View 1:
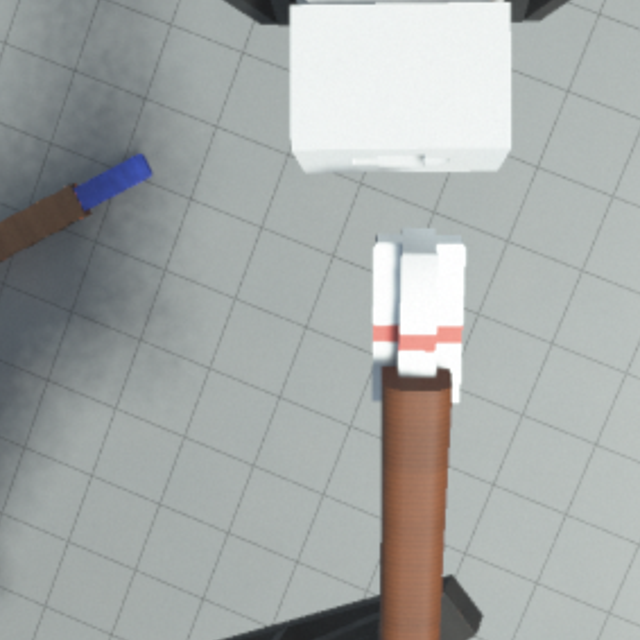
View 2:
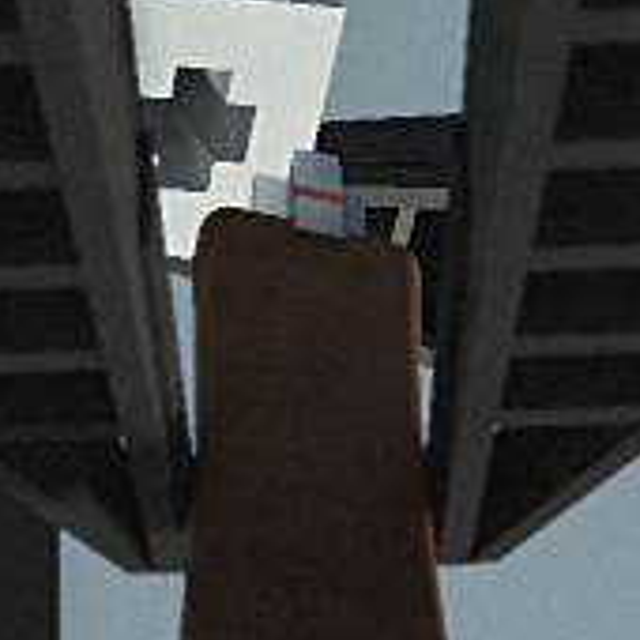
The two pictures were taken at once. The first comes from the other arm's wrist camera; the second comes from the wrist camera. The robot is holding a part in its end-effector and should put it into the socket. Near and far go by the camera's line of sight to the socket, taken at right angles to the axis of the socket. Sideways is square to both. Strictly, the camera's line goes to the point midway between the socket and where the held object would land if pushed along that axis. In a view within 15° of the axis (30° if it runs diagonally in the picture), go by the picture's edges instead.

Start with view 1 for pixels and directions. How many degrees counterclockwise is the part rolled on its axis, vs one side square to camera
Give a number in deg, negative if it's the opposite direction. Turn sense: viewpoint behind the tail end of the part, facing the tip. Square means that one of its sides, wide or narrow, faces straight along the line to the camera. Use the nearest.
-2
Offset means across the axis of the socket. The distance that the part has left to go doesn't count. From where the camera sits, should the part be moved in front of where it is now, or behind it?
behind
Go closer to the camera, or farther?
Farther.
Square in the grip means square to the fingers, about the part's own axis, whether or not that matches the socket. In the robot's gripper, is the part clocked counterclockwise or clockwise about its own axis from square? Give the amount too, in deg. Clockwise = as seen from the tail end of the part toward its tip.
15° clockwise
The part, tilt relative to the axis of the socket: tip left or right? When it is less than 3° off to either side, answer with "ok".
ok
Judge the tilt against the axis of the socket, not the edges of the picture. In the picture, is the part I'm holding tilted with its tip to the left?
No
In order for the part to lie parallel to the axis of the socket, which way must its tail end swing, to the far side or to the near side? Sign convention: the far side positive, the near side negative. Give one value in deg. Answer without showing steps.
-19
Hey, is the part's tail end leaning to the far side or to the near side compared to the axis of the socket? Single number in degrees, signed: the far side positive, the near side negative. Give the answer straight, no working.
19
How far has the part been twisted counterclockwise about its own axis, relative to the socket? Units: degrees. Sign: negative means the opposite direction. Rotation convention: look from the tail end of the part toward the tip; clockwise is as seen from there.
-1
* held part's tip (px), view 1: [419, 239]
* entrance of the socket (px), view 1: [401, 161]
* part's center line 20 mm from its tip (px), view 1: [412, 470]
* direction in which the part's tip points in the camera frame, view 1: [0.01, -0.95, -0.31]
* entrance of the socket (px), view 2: [192, 130]
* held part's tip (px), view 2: [303, 205]
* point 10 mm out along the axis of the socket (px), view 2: [240, 200]
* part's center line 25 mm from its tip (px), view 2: [307, 374]
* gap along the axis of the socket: 6.8 mm
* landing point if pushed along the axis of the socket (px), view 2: [269, 158]
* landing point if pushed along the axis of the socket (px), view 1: [418, 153]
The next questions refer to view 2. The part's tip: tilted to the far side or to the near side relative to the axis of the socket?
far side
